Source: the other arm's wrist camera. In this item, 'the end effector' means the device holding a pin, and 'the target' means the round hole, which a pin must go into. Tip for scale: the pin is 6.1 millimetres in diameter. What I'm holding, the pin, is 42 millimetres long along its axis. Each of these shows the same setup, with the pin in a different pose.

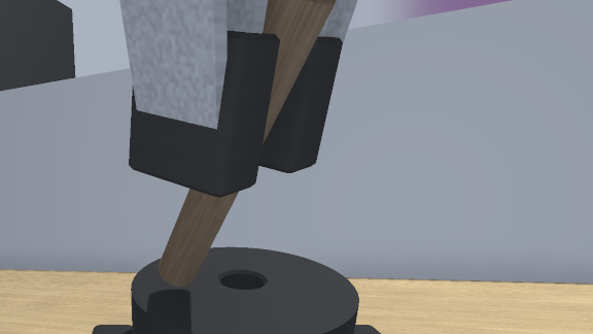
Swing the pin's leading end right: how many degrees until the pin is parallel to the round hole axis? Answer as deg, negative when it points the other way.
18.5
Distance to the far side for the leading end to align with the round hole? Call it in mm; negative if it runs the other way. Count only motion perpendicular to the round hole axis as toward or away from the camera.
4.6
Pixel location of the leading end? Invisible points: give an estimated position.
(176, 271)
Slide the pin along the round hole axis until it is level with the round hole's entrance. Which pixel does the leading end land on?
(176, 288)
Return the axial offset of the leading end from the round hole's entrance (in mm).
3.0 mm

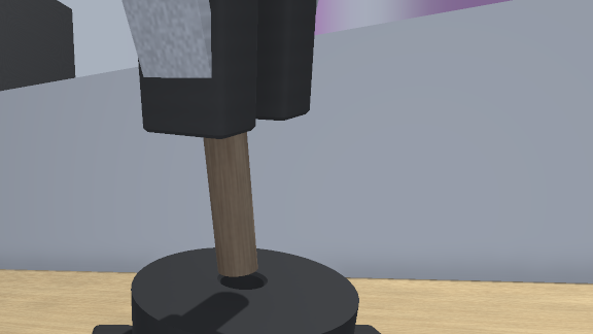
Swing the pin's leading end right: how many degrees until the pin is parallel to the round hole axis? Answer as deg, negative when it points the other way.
-8.1
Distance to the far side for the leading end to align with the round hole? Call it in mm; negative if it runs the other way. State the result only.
5.3
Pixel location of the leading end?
(237, 269)
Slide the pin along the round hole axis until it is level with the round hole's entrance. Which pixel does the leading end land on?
(236, 292)
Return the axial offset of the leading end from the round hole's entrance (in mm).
3.9 mm

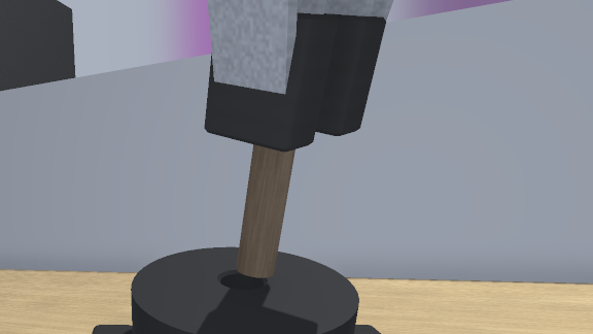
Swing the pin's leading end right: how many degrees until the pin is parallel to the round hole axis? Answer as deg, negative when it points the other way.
4.4
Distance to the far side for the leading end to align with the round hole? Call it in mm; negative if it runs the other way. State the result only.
1.2
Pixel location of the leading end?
(255, 270)
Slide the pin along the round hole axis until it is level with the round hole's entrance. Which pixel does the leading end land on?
(254, 283)
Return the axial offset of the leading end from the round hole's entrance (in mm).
2.2 mm

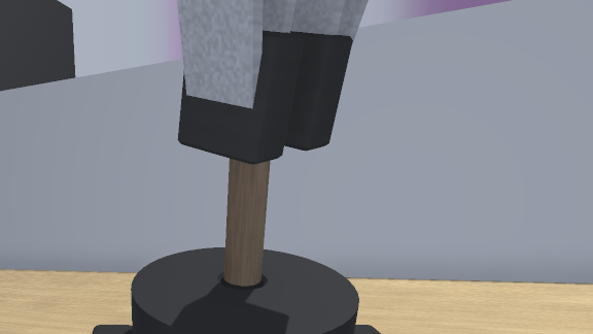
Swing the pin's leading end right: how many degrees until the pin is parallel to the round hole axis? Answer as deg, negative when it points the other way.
0.0
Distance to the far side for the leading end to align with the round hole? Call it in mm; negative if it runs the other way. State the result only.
0.0
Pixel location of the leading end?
(242, 278)
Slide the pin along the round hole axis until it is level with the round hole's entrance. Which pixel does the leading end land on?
(242, 279)
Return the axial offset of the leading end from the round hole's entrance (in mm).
0.2 mm

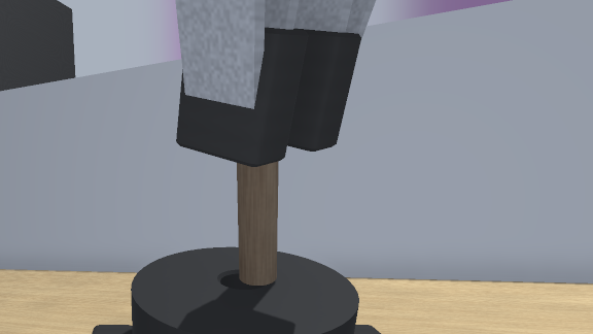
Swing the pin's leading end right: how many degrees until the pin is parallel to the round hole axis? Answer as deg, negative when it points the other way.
-4.0
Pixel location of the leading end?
(257, 276)
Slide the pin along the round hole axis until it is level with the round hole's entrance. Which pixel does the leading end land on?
(257, 279)
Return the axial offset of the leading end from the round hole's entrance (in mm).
0.5 mm

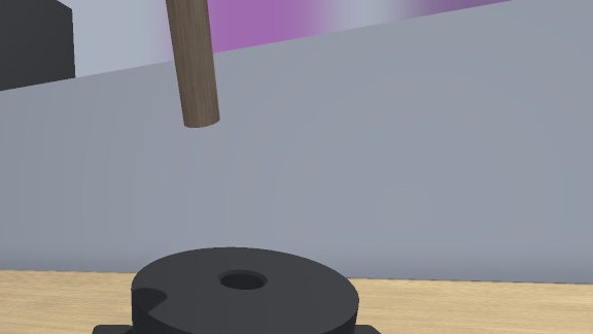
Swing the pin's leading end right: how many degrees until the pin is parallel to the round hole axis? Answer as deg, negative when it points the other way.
-8.2
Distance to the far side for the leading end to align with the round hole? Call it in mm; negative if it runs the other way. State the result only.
-10.4
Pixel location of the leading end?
(201, 121)
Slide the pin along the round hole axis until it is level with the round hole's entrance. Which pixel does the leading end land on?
(198, 255)
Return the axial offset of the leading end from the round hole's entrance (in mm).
23.9 mm

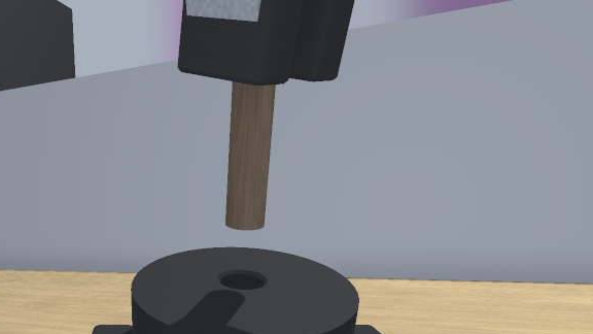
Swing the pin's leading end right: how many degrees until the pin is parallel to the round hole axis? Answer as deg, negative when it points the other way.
0.3
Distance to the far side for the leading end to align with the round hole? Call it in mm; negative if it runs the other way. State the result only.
0.3
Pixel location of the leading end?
(244, 224)
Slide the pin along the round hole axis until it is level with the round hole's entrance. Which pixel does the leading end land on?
(241, 279)
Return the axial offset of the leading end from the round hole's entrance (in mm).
9.5 mm

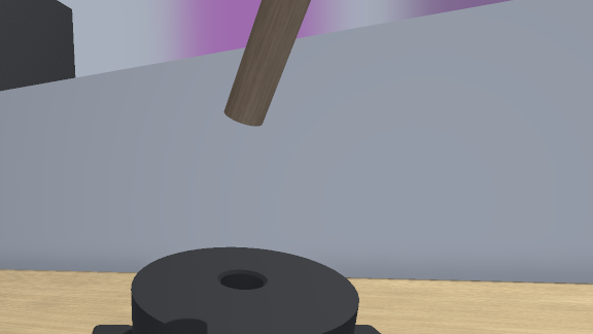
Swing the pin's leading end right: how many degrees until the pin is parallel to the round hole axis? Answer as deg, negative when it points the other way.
17.1
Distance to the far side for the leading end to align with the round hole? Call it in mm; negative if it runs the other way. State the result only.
-2.0
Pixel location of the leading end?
(243, 117)
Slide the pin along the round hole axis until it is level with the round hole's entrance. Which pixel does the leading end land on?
(234, 274)
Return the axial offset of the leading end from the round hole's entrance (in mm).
25.4 mm
